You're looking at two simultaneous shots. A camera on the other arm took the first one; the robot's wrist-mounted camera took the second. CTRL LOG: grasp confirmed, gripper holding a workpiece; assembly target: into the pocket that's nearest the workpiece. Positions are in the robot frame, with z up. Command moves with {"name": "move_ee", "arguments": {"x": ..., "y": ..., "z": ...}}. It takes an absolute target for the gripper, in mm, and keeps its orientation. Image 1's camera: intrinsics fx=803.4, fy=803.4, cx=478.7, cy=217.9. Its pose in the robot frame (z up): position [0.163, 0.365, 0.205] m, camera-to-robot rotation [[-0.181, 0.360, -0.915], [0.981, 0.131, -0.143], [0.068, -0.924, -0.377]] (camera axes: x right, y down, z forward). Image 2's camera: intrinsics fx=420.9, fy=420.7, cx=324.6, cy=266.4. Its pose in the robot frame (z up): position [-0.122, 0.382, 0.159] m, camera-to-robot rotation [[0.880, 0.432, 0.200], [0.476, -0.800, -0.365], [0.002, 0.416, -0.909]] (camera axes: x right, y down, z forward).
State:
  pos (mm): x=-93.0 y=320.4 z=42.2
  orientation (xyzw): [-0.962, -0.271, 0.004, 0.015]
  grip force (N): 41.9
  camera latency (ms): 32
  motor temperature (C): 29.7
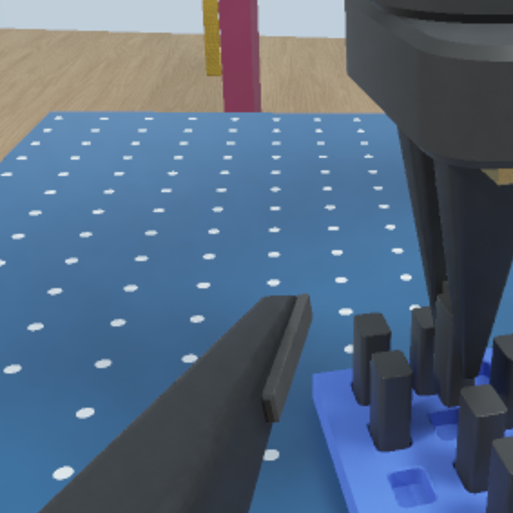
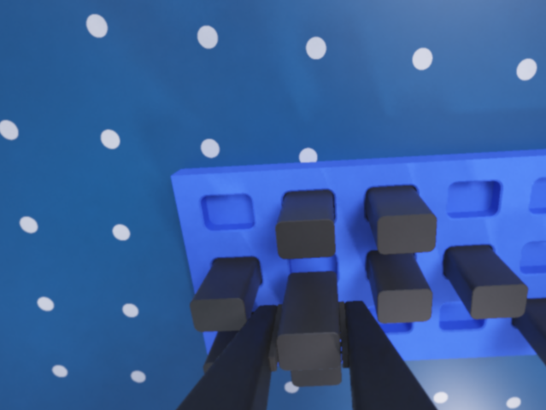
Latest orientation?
[-0.962, -0.271, 0.004, 0.015]

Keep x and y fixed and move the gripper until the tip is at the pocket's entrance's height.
{"name": "move_ee", "arguments": {"x": -93.0, "y": 320.4, "z": 28.0}}

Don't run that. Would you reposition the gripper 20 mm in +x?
{"name": "move_ee", "arguments": {"x": -73.0, "y": 320.4, "z": 42.2}}
